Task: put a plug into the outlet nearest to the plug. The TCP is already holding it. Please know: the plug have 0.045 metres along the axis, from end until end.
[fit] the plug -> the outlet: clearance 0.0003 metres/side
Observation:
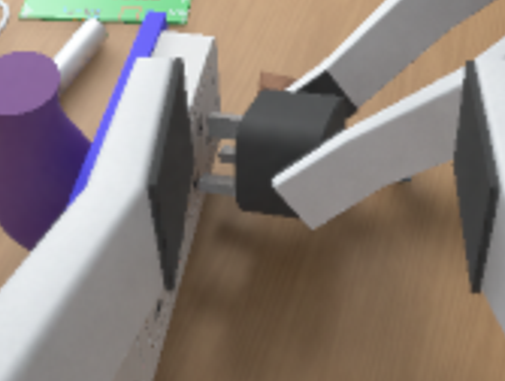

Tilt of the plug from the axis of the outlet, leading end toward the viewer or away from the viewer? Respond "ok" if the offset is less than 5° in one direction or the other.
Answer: Away
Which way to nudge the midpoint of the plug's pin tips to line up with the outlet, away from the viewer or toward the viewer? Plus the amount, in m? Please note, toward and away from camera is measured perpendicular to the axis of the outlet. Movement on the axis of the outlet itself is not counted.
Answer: Hard to tell from this view: probably between 0.0190 m toward and 0.0040 m away. A closer look or another angle would help.
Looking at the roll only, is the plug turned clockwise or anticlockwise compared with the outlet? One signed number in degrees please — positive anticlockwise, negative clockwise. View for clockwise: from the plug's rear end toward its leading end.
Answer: -22
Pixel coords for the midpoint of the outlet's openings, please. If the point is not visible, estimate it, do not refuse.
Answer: [201, 140]
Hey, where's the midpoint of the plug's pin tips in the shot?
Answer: [210, 143]
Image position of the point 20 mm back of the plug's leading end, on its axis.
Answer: [264, 150]
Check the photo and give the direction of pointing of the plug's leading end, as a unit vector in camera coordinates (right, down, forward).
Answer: [-0.97, -0.10, 0.22]
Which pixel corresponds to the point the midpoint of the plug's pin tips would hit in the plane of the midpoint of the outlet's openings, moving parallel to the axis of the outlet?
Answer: [204, 142]
